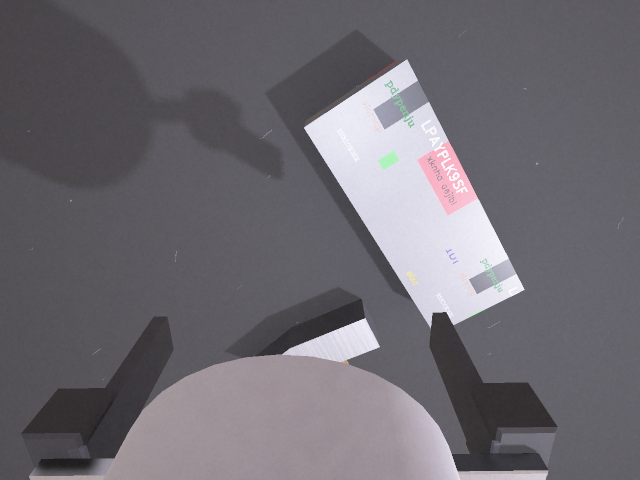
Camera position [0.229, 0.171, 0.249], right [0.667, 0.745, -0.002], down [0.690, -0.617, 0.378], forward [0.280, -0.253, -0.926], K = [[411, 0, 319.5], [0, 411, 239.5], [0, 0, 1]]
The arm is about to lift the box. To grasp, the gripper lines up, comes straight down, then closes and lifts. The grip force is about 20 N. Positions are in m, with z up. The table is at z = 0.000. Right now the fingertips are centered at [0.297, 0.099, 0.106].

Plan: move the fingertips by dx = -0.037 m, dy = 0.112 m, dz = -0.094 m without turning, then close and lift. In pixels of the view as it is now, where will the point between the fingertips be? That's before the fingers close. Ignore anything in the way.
[416, 64]

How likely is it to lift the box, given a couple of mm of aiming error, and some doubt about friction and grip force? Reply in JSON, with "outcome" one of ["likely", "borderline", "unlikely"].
{"outcome": "unlikely"}

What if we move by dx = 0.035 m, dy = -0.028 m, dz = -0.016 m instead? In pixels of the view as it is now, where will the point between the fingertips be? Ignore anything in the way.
[308, 387]

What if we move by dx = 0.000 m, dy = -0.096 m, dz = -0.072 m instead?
[194, 349]

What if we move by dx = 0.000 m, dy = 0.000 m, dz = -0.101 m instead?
[307, 238]

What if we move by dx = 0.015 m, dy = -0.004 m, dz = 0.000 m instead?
[316, 357]
